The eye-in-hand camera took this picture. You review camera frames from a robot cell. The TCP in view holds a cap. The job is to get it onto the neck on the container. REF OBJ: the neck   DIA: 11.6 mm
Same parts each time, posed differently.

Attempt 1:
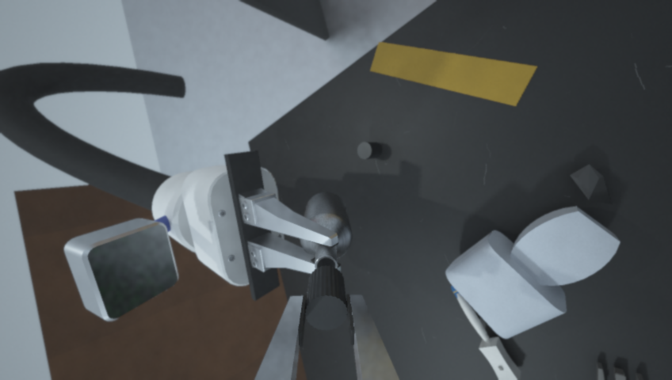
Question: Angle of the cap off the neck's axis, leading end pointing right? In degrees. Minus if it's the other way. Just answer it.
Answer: 0
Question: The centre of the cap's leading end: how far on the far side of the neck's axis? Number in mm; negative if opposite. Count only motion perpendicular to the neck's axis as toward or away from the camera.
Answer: 0
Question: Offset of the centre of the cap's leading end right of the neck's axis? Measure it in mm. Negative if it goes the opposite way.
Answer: 0
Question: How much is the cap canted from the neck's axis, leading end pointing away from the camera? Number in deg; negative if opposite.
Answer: 0
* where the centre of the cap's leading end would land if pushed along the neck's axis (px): (326, 266)
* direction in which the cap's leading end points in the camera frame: [-0.04, -0.27, 0.96]
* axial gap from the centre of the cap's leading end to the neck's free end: 12 mm

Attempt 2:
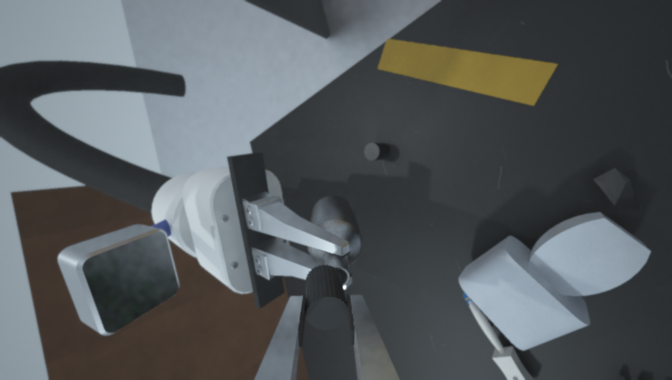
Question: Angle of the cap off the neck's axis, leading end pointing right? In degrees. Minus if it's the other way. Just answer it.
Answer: -5
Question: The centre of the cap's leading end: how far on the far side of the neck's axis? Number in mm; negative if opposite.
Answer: -1
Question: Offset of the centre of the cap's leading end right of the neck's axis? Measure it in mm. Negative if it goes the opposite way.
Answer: -7
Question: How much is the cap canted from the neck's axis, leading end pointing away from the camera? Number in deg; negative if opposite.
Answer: -3
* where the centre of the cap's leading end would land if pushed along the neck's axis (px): (323, 275)
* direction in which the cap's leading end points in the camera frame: [-0.12, -0.32, 0.94]
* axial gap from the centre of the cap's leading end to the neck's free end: 3 mm

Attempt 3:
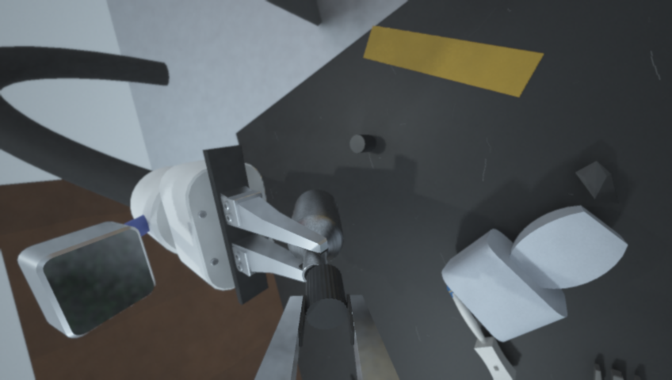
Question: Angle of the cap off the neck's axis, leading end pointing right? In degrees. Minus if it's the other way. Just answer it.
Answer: -3
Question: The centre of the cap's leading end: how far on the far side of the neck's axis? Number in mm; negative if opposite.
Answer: 1
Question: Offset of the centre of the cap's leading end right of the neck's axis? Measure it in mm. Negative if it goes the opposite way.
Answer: 4
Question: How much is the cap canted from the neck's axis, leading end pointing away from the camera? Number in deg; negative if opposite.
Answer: -4
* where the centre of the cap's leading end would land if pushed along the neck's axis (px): (323, 276)
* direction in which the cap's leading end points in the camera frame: [-0.11, -0.38, 0.92]
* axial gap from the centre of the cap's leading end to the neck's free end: 2 mm
